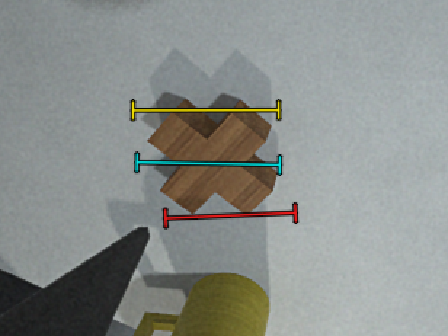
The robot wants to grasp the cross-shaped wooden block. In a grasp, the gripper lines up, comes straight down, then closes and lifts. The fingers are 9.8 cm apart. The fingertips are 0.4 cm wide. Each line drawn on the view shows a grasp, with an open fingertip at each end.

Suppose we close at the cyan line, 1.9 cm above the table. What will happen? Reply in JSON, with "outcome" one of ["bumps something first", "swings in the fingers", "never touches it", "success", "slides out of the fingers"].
{"outcome": "success"}
